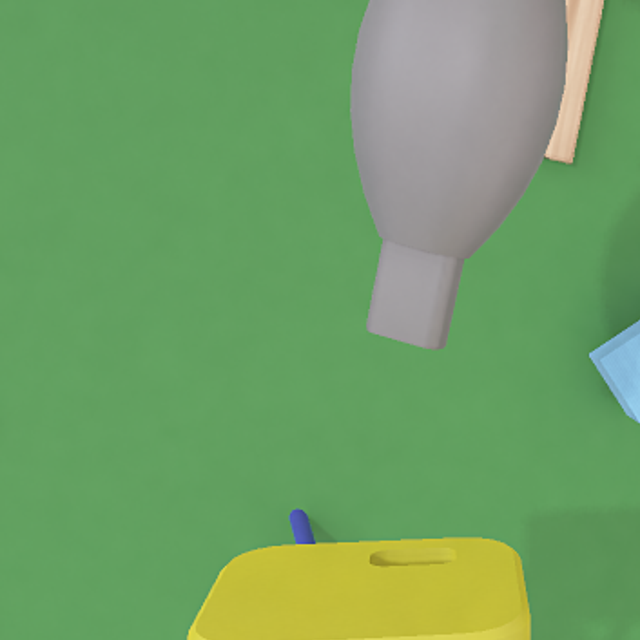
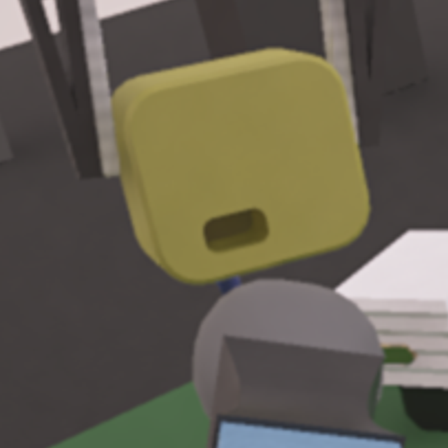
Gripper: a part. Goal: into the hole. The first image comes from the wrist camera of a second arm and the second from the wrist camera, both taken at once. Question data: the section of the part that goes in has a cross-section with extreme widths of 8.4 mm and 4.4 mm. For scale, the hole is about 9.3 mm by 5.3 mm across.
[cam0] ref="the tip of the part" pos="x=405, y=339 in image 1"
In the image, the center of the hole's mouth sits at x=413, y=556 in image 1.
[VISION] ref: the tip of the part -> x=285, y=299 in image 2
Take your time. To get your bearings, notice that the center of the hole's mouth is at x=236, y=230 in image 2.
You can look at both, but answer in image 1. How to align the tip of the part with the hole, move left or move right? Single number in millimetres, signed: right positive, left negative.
-1
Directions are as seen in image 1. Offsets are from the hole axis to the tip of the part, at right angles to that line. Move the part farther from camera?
No
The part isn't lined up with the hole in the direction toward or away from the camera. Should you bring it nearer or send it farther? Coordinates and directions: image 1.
Nearer
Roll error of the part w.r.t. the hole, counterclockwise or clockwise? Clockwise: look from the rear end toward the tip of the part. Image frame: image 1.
Clockwise
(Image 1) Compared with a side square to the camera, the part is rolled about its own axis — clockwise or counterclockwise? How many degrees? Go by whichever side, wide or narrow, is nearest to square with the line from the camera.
Clockwise, 21°
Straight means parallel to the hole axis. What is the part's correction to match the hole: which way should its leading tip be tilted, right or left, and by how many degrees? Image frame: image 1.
Right, 15 degrees
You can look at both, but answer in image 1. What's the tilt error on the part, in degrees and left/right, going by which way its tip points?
15° left
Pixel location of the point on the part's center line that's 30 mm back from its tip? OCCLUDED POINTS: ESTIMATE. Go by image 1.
x=465, y=45
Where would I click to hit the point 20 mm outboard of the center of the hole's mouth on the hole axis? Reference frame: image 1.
x=402, y=373
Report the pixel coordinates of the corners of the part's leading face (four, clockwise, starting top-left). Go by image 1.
x=363, y=330, x=379, y=328, x=447, y=348, x=432, y=350
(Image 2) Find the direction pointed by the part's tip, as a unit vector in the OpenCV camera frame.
[-0.20, -0.30, 0.93]
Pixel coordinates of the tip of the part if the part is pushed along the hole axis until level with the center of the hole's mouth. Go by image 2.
x=243, y=268
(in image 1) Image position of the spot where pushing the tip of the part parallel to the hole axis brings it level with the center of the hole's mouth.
x=417, y=540
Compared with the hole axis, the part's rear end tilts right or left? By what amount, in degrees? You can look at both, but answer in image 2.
Left, 14°
